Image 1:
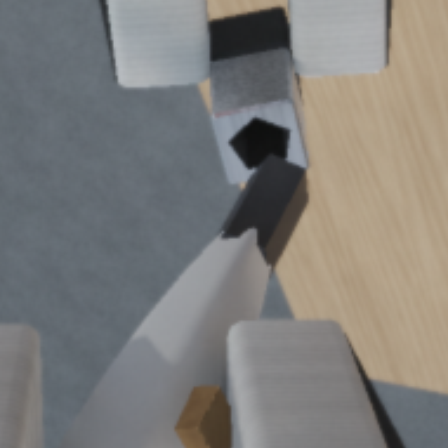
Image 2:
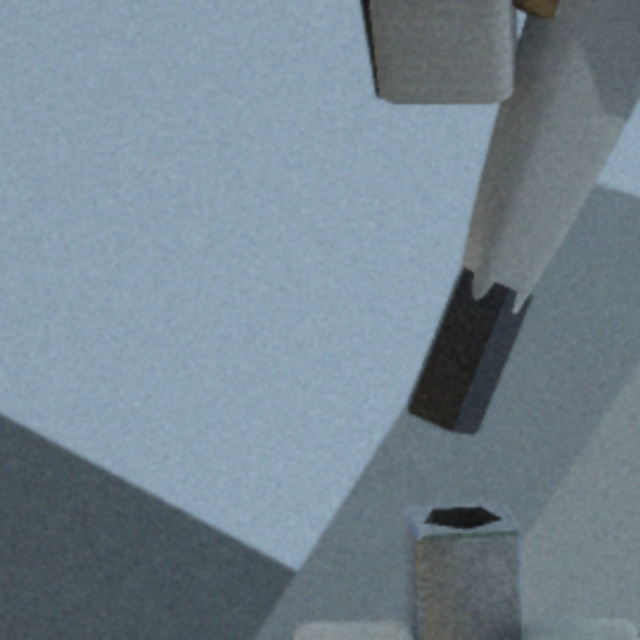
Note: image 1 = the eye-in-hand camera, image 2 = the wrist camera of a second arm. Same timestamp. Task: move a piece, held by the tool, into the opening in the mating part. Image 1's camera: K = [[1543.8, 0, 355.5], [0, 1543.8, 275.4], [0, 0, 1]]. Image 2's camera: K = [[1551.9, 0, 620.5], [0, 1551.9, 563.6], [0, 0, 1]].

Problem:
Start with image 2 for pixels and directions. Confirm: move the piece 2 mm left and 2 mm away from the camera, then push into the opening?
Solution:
Not yet. That move goes the wrong way. Swing the piece's tail end 22° left and 4° toward the camera, pivoting on its tip. Turn it 11° clockwise, as seen from its tail end. Shift the piece 2 mm right and 2 mm away from the camera. Then guide it straight in.
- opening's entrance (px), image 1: x=261, y=144
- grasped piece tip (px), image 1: x=282, y=179
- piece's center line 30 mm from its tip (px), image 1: x=184, y=365
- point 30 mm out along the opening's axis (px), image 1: x=273, y=307
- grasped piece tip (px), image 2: x=438, y=420
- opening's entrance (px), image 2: x=461, y=517
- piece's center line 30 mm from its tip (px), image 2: x=563, y=109
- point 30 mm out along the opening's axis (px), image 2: x=459, y=195
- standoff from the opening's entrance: 10 mm
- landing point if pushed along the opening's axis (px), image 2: x=439, y=523
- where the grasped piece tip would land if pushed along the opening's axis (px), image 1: x=278, y=130
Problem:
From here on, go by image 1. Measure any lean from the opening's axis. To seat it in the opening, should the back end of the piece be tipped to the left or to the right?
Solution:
right
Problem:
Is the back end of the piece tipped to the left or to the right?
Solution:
left
